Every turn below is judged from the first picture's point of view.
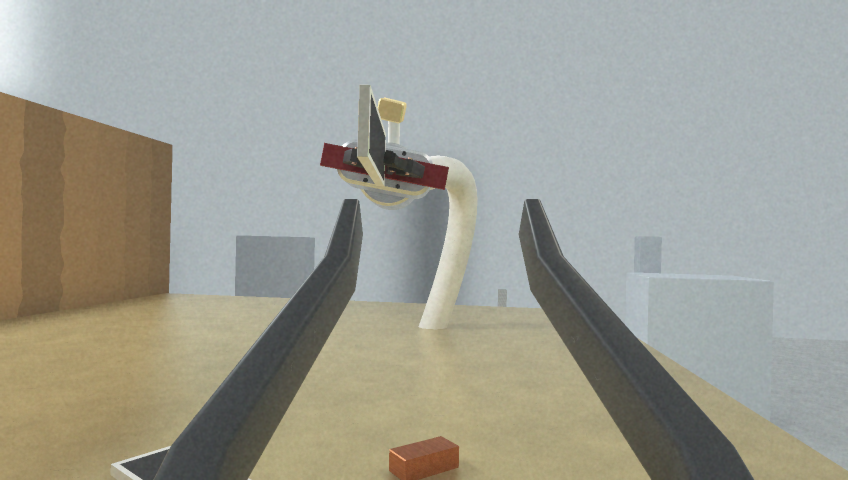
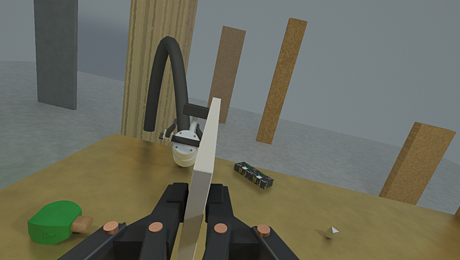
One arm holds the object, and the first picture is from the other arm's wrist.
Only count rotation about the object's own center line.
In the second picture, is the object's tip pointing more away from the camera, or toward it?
away
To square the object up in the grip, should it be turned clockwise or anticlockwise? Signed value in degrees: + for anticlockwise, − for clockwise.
-10
